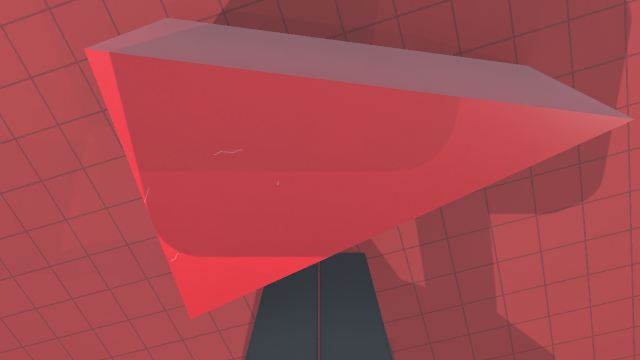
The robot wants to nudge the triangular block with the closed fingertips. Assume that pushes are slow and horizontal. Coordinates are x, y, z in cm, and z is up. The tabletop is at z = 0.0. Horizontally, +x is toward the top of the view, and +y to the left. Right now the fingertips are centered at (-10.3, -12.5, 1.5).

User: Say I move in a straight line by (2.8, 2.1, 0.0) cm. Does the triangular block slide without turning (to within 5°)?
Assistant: No.
